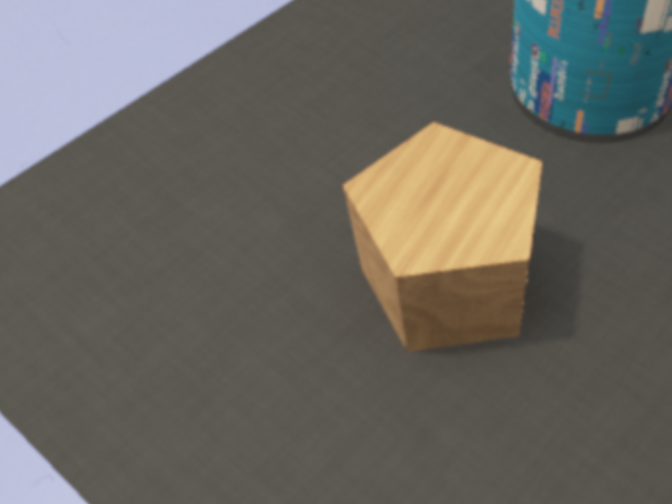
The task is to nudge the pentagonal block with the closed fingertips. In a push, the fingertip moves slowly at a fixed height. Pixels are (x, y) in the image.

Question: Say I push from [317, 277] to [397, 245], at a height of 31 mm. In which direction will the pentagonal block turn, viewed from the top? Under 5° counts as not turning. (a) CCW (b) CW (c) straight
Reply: c
